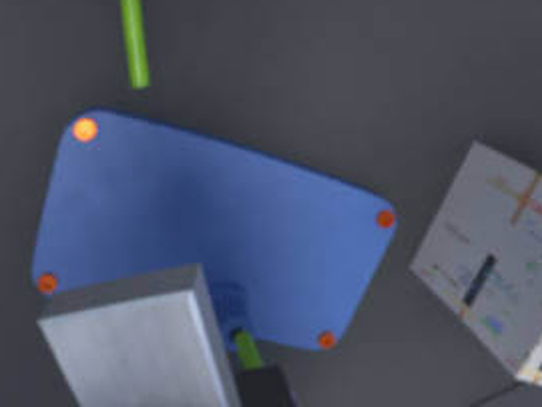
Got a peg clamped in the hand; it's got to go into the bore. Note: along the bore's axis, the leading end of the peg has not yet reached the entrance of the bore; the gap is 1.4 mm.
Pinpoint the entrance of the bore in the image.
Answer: (237, 335)
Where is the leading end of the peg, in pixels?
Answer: (242, 338)
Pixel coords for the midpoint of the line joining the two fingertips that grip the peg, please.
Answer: (266, 392)
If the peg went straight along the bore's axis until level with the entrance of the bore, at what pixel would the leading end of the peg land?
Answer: (241, 336)
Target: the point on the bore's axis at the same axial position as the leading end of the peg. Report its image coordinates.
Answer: (238, 338)
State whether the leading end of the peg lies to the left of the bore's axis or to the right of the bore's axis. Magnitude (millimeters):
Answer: 1 mm right
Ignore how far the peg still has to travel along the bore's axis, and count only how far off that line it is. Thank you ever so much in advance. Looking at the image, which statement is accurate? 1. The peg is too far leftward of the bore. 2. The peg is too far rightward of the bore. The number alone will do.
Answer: 2
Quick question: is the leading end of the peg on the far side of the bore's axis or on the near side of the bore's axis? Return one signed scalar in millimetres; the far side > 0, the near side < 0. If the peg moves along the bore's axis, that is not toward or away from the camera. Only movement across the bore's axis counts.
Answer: 1
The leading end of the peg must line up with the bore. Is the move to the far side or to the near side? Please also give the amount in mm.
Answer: 1 mm to the near side
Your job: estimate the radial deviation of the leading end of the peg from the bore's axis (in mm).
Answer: 1
